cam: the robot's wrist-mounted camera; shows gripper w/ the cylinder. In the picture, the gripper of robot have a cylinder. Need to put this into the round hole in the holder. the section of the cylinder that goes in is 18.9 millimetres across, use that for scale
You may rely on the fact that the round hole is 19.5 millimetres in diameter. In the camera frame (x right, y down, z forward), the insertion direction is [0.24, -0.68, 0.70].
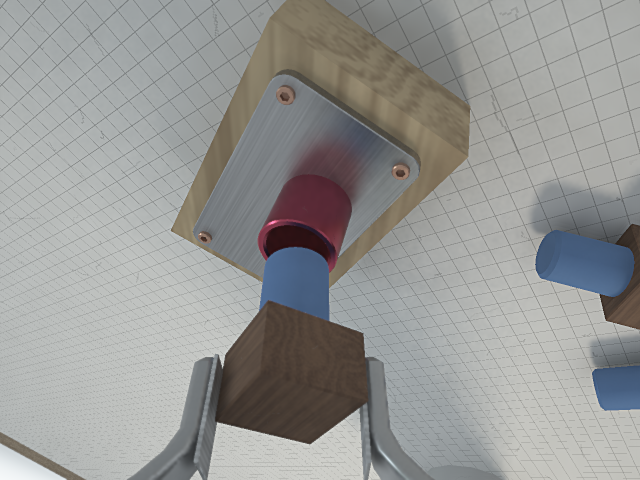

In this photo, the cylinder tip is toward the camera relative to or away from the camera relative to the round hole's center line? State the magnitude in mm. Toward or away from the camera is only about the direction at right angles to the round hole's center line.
Away, 2.5 mm

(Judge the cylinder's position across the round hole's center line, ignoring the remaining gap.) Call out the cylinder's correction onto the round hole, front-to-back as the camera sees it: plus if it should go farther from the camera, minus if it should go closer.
-2.5 mm

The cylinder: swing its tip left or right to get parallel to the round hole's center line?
Right

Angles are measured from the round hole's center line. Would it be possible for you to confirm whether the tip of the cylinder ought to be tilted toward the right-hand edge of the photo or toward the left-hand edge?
It ought to be tilted toward the right-hand edge.

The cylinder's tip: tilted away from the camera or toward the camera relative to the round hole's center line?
Away

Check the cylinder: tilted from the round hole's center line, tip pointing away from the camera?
Yes

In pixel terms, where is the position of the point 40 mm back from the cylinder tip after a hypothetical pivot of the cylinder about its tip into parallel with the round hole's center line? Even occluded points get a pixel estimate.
[249, 387]

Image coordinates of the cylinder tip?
[297, 266]

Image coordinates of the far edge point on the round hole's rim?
[288, 271]

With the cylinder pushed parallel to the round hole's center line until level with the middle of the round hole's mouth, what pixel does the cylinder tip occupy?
[299, 259]

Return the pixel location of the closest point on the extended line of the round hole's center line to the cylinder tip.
[293, 259]

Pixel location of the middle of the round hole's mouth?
[296, 251]

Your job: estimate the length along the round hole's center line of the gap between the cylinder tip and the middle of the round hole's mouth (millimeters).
3.0 mm

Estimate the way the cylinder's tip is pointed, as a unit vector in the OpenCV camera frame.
[0.00, -0.69, 0.72]

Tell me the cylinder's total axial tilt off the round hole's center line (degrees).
14 degrees
